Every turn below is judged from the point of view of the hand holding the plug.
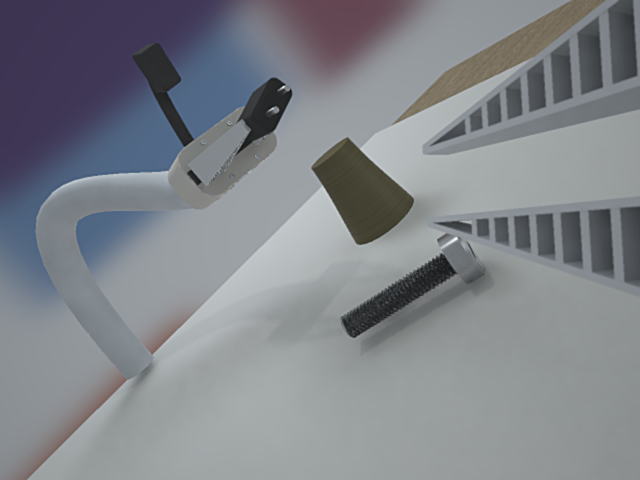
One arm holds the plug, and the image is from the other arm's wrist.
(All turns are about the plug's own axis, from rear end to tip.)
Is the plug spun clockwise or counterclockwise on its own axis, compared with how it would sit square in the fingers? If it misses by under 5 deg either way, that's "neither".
clockwise
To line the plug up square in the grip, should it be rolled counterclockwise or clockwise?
counterclockwise
